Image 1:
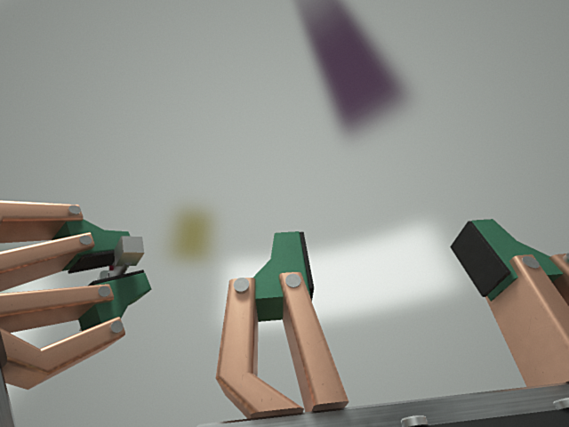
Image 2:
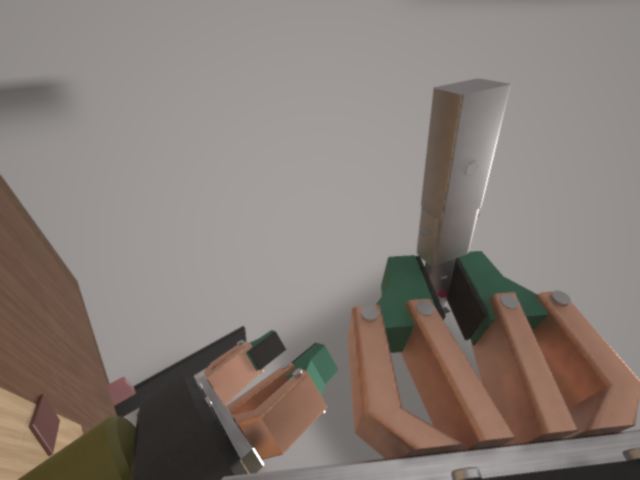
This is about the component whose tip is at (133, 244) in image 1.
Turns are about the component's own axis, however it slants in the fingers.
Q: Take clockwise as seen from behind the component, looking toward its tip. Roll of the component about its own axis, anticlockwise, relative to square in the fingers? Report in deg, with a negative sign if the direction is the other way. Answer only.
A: +16
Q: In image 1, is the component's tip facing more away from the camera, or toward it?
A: toward
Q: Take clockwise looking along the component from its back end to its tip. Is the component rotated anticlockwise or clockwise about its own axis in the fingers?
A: anticlockwise
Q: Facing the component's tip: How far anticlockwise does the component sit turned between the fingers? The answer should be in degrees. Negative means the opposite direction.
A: -16
